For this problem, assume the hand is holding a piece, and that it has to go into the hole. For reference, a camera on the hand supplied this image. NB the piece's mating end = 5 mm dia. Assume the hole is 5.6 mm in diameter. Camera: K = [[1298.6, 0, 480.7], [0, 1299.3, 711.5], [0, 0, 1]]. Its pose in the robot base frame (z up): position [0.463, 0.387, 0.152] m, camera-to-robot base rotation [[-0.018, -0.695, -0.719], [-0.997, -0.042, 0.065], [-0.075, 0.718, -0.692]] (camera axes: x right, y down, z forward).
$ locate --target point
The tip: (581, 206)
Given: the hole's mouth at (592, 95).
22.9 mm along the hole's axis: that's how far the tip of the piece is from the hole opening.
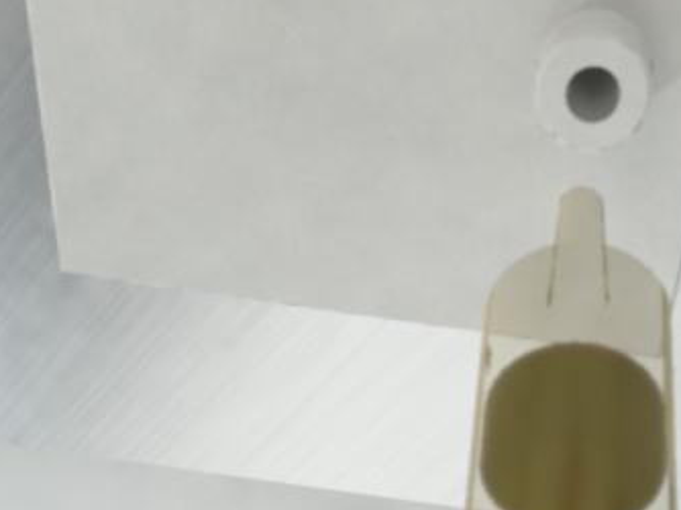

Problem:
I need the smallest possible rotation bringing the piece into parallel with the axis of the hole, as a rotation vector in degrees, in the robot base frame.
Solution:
[0, 8, 0]
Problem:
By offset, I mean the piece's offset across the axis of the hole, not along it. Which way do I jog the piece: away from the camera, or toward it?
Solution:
toward
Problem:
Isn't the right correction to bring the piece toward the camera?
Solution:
Yes
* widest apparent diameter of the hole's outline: 58 px
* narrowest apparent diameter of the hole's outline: 55 px
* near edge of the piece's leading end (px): (582, 186)
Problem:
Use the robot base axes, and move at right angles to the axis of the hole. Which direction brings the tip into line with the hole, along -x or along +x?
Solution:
+x
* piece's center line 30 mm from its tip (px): (573, 439)
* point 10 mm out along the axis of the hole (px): (591, 136)
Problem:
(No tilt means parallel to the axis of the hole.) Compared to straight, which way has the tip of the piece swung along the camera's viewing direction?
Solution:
Toward the camera
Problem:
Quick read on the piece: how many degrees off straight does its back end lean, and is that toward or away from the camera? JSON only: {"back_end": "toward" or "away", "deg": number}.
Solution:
{"back_end": "away", "deg": 8.2}
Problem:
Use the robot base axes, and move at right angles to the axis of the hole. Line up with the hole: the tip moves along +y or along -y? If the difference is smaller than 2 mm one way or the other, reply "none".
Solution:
none
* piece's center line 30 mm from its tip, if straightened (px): (572, 392)
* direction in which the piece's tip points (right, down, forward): [0.06, -0.81, 0.58]
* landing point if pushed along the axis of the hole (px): (586, 104)
